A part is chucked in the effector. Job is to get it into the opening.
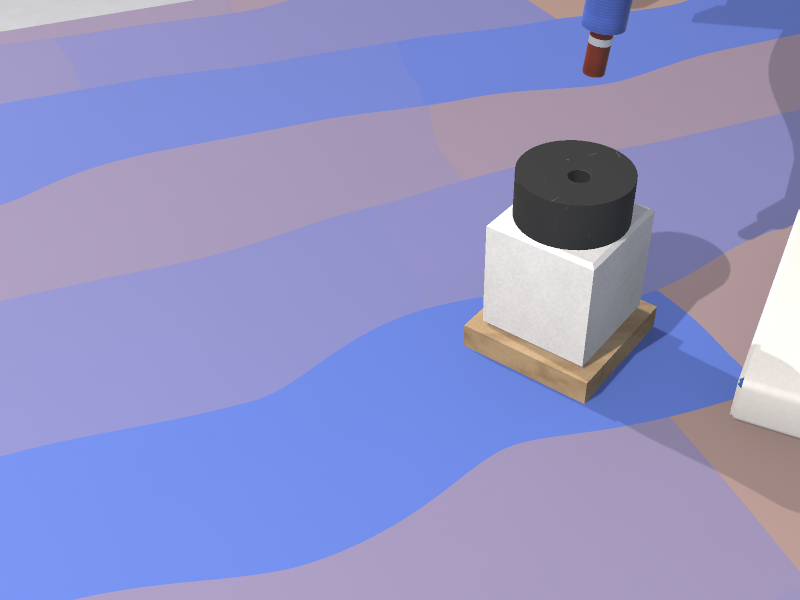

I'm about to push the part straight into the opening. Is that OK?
No. Swing the part's rear end 6° to the left and 2° toward the viewer, pivoting on its tip. Shift the part 0.6 mm to the left and 3.3 mm away from the viewer. Then guide it straight in.
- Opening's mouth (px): (579, 176)
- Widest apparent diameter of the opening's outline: 24 px
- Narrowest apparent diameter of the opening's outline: 13 px
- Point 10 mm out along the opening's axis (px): (583, 136)
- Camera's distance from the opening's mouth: 23.6 cm
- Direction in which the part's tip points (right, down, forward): [-0.09, 0.78, 0.62]
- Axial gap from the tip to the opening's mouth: 26.9 mm
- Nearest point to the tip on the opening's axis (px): (591, 65)
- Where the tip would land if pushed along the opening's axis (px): (581, 184)
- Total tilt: 6°
